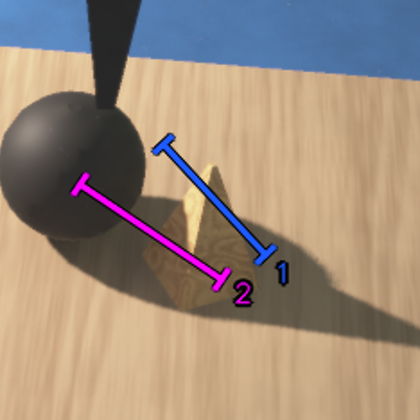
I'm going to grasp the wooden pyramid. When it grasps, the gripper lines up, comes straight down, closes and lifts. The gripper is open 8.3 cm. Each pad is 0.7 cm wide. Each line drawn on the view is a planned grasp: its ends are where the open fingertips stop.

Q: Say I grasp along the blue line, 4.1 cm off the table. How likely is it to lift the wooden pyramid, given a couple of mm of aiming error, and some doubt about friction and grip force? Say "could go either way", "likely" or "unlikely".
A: likely
